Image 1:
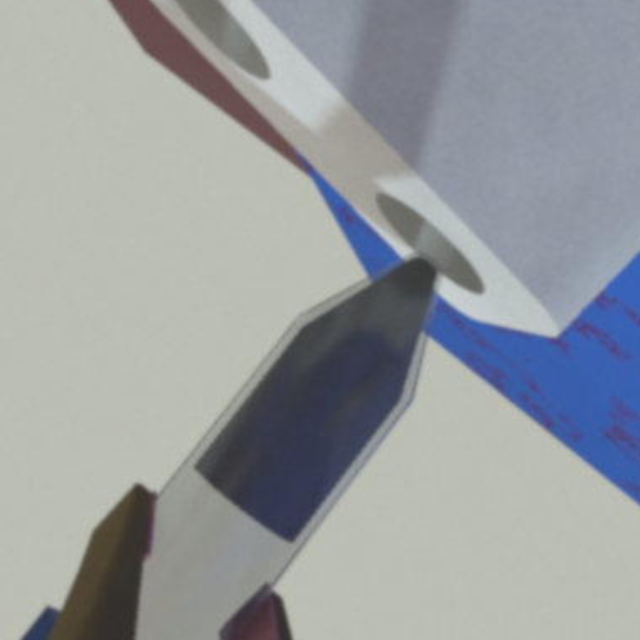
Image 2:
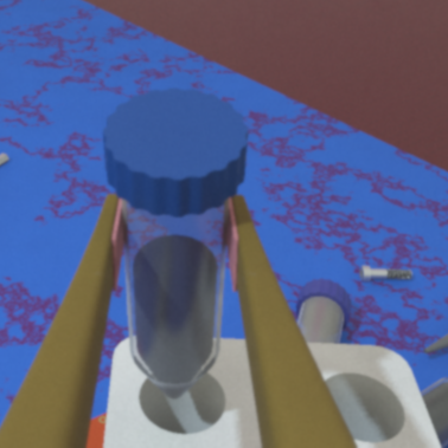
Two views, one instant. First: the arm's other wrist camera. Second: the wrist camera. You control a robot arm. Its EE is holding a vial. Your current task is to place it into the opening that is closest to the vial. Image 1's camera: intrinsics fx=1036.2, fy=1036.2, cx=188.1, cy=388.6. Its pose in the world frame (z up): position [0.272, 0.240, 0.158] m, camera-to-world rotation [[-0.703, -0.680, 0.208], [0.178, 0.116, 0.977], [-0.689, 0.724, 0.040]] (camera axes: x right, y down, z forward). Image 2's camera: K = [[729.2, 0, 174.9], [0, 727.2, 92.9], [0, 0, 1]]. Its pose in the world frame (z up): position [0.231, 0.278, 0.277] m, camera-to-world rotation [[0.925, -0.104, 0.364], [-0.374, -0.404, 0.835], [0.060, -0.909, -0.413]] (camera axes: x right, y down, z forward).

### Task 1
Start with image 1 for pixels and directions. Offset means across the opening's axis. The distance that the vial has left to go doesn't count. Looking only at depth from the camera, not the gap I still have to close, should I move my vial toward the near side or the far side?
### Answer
Toward the near side.

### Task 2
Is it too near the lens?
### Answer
No

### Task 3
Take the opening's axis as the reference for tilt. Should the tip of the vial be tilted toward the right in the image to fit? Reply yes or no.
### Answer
yes

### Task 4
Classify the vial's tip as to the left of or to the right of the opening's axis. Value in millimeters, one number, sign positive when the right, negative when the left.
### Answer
2.0

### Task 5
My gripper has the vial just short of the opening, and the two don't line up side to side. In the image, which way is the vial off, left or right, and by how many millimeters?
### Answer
Right, 2.0 mm

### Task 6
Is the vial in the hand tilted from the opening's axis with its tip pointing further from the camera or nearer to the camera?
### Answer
Further

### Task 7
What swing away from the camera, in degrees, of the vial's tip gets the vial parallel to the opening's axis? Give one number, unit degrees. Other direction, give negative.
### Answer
-11
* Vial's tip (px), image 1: (428, 262)
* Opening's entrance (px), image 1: (429, 244)
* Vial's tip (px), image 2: (174, 389)
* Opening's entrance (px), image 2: (182, 397)
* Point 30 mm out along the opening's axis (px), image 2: (189, 310)
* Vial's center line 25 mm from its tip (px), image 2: (174, 332)
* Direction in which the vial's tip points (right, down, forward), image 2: [0.00, 0.81, 0.59]
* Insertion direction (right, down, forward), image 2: [-0.06, 0.91, 0.41]
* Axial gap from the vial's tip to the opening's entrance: 2.0 mm
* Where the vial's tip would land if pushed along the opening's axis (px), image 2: (174, 394)
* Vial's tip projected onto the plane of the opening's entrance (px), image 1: (436, 253)

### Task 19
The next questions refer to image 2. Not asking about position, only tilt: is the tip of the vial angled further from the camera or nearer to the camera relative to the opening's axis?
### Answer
Further
